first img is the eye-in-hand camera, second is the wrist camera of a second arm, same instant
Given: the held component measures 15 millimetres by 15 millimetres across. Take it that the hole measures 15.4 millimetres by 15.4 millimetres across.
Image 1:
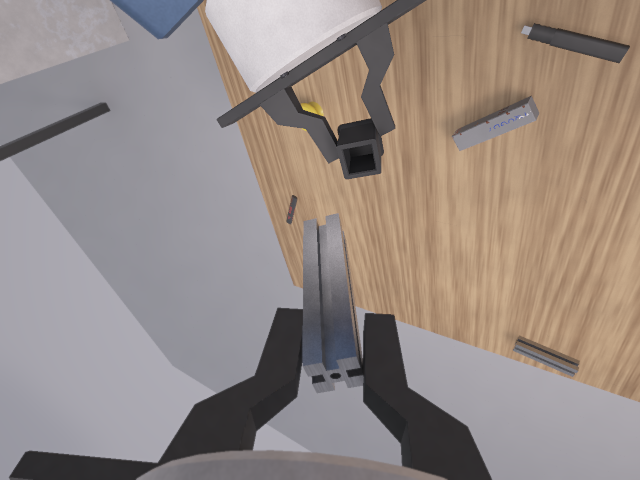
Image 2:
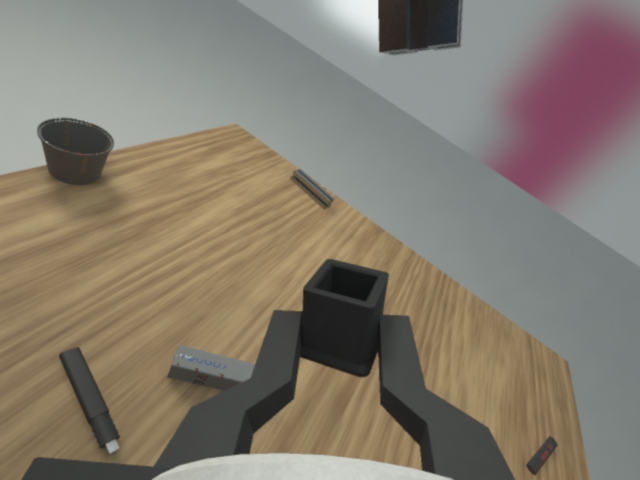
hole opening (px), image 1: [359, 160]
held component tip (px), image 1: [325, 231]
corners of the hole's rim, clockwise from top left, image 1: [342, 150], [370, 144], [375, 169], [348, 174]
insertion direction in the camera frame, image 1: [0.12, -0.65, 0.75]
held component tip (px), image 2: [421, 49]
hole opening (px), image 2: [348, 280]
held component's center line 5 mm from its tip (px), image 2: [422, 23]
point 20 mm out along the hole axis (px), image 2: [354, 220]
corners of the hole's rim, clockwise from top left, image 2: [332, 263], [378, 275], [365, 300], [315, 286]
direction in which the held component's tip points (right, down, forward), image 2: [0.08, 0.92, 0.38]
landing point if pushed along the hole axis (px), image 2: [383, 295]
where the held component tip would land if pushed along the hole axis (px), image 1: [337, 158]
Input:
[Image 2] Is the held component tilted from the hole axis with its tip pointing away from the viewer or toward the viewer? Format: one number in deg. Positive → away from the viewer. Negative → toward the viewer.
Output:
-1.8
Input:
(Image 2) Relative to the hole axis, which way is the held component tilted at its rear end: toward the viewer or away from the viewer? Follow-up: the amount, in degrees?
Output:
away, 1.8°
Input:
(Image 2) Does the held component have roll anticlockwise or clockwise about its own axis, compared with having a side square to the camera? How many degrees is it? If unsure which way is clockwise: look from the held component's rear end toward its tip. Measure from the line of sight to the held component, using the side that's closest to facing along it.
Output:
clockwise, 7.8°
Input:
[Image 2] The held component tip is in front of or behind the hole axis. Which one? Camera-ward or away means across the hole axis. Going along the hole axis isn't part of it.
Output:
in front
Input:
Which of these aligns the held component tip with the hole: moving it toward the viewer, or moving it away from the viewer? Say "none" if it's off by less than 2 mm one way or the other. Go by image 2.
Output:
away
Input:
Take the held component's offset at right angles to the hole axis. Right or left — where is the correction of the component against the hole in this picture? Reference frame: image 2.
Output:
Left
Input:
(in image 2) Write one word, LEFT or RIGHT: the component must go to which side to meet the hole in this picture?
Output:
LEFT
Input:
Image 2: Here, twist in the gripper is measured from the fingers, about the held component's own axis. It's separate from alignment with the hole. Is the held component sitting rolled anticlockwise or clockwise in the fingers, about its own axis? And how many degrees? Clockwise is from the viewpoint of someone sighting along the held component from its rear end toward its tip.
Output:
anticlockwise, 13.9°
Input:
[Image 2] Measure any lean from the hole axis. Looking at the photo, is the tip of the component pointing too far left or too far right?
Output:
It's pointing too far right.
